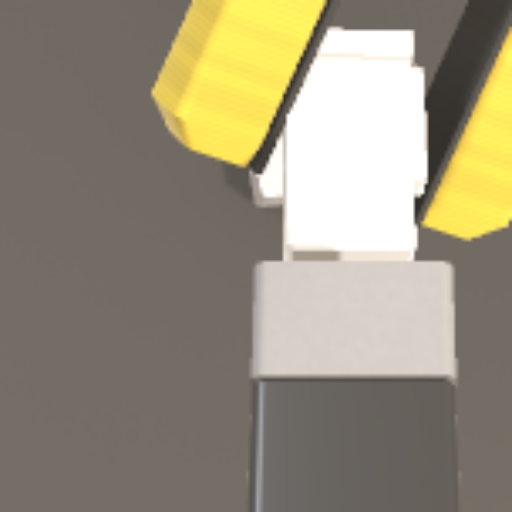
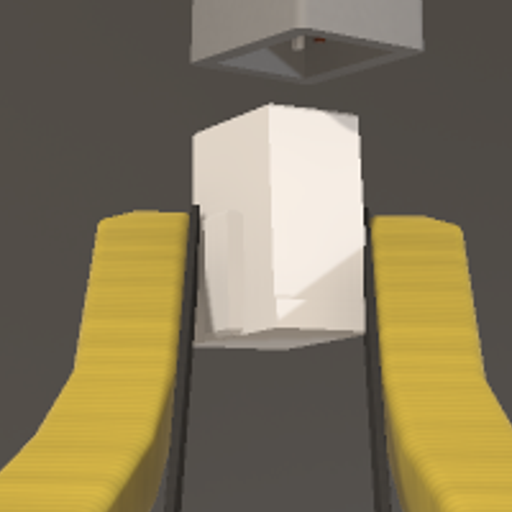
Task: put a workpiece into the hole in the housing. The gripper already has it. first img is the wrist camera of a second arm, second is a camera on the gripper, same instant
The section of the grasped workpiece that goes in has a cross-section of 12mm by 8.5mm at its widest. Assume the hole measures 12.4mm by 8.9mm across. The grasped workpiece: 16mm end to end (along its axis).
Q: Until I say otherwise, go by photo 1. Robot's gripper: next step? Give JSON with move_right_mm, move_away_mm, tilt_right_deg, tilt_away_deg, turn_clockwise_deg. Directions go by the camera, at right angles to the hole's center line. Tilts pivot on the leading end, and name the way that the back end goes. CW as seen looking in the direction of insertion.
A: {"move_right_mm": 0.4, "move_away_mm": -4.9, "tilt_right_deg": 1, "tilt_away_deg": 3, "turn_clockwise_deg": 3}
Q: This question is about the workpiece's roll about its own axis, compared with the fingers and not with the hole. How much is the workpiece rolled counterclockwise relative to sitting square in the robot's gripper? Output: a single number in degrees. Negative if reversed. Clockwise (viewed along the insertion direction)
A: -32
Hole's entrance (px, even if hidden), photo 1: (353,314)
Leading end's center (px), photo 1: (347,284)
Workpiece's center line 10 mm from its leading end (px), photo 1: (345,153)
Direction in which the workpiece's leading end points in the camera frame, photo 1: [0.02, 0.83, -0.56]
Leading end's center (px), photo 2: (273,123)
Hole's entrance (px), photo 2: (304,57)
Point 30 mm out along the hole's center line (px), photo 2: (304,471)
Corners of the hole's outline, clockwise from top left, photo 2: (217,63), (305,34), (395,51), (304,78)
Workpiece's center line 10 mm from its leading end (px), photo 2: (278,251)
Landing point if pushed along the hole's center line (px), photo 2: (274,69)
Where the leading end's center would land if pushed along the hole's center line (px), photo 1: (347,344)
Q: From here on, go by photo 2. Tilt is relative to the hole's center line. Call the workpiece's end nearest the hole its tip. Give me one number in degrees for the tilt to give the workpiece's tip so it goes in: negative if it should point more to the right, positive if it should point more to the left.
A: -2°
